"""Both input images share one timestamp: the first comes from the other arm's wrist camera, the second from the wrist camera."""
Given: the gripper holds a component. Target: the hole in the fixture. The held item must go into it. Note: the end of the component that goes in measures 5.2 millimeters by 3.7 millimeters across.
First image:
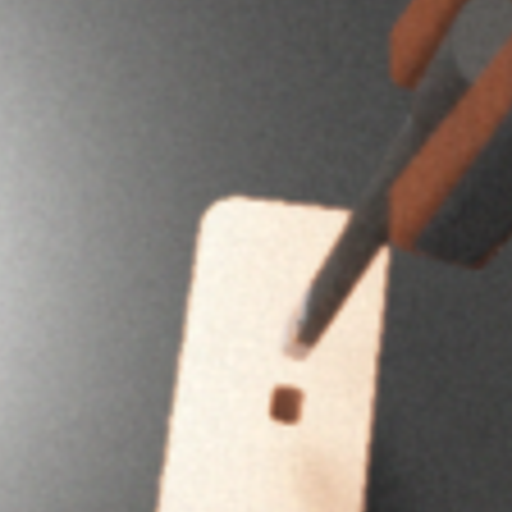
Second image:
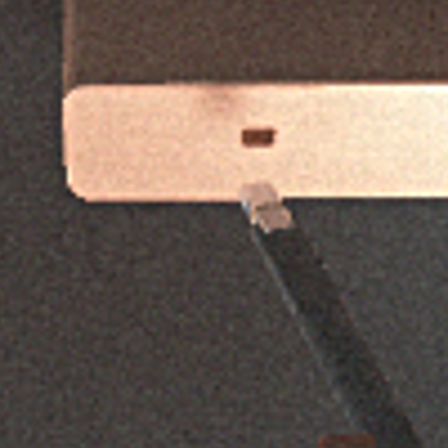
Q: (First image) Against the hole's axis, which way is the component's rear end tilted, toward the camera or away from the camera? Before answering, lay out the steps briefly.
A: If it were straight, the component would be seen about 35° from end-on
It's seen about 22° from end-on
Its rear end leans 35 - 22 = 13° toward the camera, so its tip points away from the camera
Answer: toward

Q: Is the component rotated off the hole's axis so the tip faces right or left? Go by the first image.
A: left

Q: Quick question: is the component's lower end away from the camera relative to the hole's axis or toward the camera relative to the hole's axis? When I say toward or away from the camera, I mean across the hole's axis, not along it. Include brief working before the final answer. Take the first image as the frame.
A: The first image: tip at (296, 340), hole at (286, 404)
The second image: tip at (255, 191), hole at (258, 137)
Let g be the gap along the axis, d the offset away from the first image's camera, and s the offset to the right in the first image
s ≈ -0.2 mm
In the first image it looks 7.5 mm out along the axis: 0.54 g + 0.84 d = 7.5
In the second image it looks 8.1 mm out along the axis: 0.68 g - 0.13 d - 0.72 s = 8.1
Solving: g = 11.9 mm, d = 1.3 mm
Answer: away

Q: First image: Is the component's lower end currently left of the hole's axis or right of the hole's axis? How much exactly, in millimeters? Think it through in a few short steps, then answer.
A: Tip at (296, 340), hole at (286, 404)
Gap along the axis ≈ 12.0 mm
Pushed straight in, it lands at (286, 395)
Its miss has a component of 1.8 px left
Scale that way ≈ 8.12 px/mm
Offset = 1.8 / 8.12 = 0.2 mm
Answer: left, 0.2 mm
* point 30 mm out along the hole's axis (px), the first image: (314, 256)
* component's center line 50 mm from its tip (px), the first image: (407, 166)
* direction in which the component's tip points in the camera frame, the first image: [-0.10, 0.16, 0.98]
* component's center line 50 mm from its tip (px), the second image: (376, 415)
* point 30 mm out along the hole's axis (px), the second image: (272, 279)
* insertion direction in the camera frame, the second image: [-0.03, -0.79, 0.61]
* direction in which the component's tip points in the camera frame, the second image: [-0.28, -0.68, 0.68]
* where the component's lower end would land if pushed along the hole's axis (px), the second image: (251, 138)
